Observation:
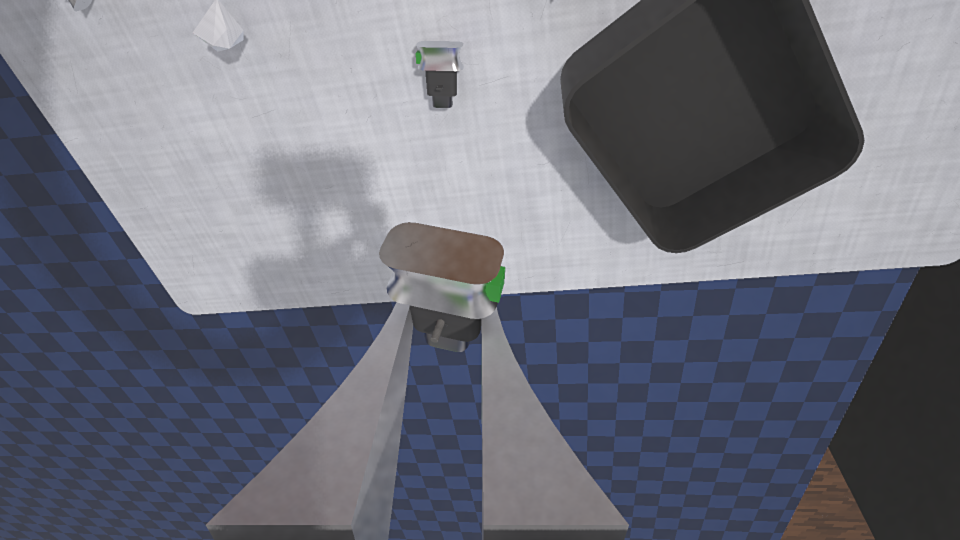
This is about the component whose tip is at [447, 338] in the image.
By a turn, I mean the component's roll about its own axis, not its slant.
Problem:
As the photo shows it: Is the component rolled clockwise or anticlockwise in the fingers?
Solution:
clockwise

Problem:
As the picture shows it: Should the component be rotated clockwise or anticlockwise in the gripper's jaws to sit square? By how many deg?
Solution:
14° anticlockwise

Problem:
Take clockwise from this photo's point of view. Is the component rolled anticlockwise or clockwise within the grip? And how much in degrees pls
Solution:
14° clockwise
